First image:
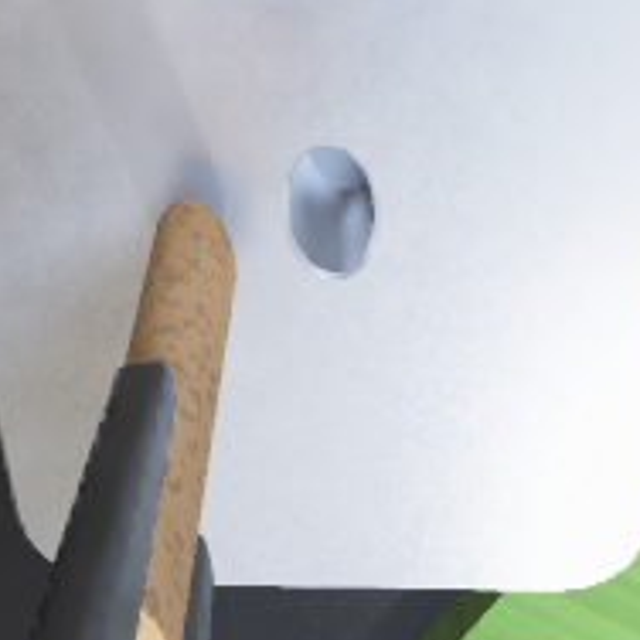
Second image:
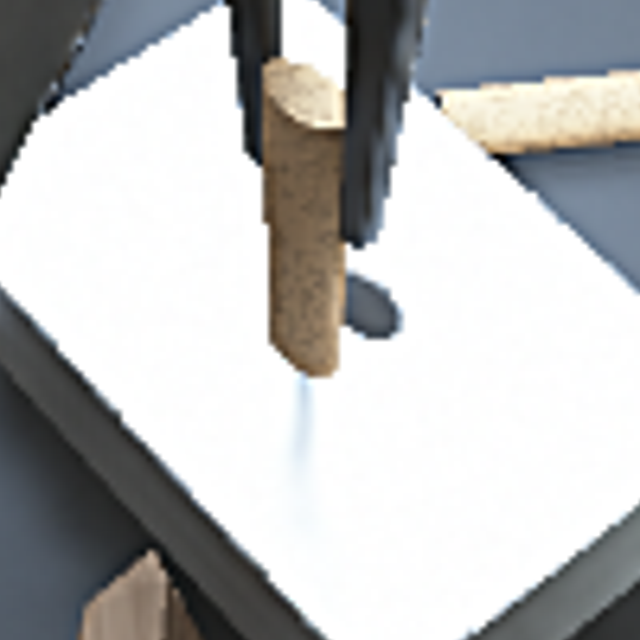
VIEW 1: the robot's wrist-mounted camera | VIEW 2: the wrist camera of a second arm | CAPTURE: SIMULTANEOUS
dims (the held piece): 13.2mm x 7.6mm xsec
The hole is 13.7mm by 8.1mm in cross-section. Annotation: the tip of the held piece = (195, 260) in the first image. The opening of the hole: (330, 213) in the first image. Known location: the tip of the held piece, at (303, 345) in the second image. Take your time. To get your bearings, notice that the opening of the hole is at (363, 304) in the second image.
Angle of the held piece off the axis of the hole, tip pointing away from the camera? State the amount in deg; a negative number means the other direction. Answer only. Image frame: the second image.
-2
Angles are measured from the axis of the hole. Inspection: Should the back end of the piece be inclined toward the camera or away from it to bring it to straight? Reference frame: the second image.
The back end should be inclined 2° toward the camera.
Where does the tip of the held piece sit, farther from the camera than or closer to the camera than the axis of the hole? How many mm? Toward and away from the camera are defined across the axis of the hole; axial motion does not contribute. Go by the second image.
Closer, 9.5 mm
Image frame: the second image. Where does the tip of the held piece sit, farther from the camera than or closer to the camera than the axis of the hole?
Closer
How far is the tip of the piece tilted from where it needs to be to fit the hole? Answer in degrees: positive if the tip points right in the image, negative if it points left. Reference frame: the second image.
-2°
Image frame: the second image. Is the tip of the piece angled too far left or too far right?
Too far left
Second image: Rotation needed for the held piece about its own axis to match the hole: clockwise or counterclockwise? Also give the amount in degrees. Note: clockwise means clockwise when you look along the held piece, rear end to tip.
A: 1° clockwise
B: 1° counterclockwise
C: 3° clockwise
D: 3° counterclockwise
C
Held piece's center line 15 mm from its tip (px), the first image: (178, 350)
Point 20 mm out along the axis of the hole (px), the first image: (312, 332)
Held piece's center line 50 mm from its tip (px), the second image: (306, 109)
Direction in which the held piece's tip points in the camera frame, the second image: [-0.06, 0.53, 0.85]
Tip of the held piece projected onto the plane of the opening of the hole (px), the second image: (304, 362)
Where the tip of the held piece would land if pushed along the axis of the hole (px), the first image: (202, 235)
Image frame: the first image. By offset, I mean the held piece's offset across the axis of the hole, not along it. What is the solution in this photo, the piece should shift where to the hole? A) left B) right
B
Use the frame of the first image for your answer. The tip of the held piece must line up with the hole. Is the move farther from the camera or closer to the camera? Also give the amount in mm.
Closer, 5.3 mm
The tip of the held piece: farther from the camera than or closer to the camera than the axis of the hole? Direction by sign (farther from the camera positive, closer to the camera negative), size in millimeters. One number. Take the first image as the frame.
+5.3
